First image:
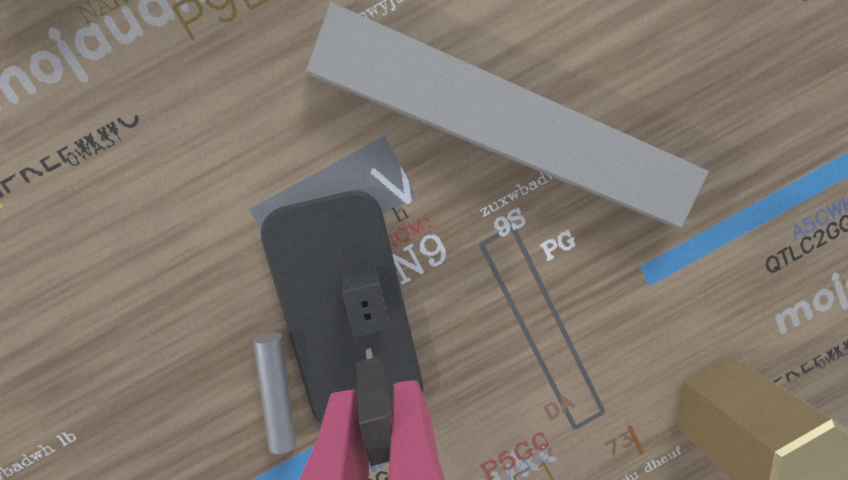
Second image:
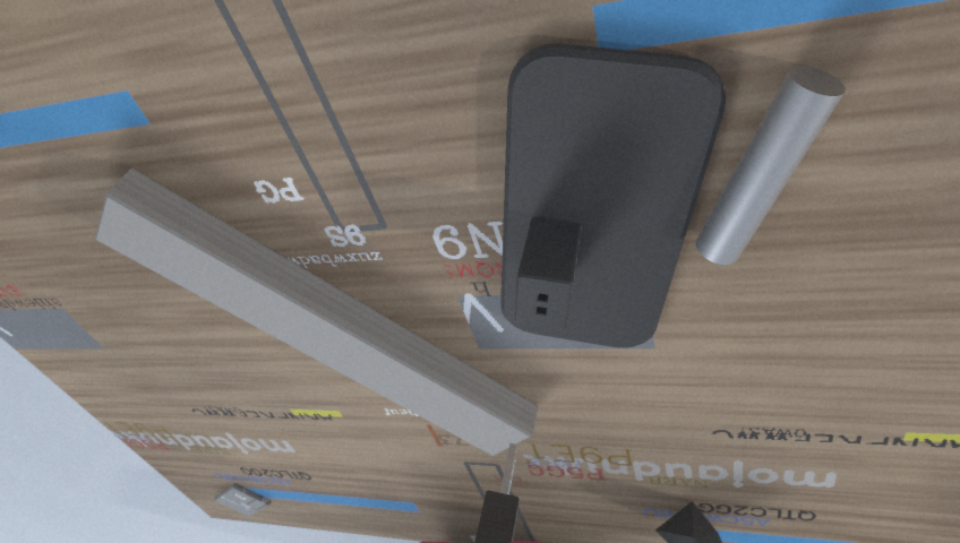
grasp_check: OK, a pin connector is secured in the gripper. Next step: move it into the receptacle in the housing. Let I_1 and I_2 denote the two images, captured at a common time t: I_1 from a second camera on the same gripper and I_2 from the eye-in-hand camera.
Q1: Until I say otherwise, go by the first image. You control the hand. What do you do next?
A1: It's lined up and straight, so slide it straight in.
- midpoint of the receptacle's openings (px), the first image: (366, 311)
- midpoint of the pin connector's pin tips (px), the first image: (370, 358)
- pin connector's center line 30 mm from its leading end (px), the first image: (378, 440)
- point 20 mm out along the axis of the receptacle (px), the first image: (369, 341)
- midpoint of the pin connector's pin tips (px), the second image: (513, 451)
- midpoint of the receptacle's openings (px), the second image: (542, 304)
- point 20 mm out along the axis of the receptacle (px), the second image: (523, 397)
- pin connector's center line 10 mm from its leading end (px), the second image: (500, 516)
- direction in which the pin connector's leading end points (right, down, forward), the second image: [0.21, -0.70, 0.68]
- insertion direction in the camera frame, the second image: [0.21, -0.70, 0.68]
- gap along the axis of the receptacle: 2.94 cm
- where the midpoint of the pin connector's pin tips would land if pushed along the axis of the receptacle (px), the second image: (542, 304)
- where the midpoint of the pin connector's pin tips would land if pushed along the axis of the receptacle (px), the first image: (366, 311)
